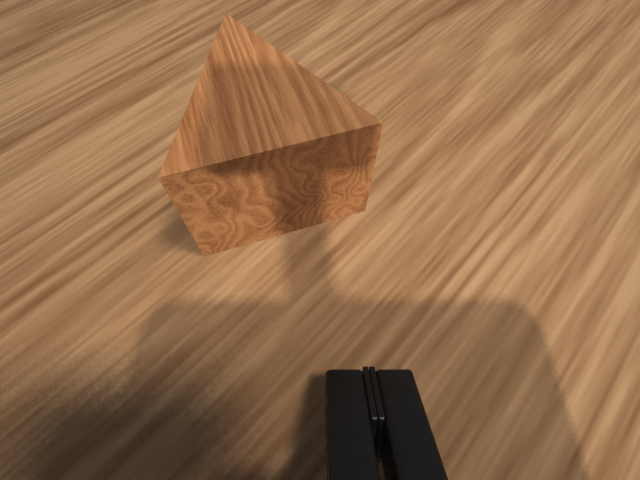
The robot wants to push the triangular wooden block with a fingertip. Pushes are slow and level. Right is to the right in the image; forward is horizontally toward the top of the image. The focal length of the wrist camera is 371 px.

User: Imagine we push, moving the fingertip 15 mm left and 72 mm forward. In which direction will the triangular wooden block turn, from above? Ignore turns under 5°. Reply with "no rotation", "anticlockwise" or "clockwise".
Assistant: anticlockwise
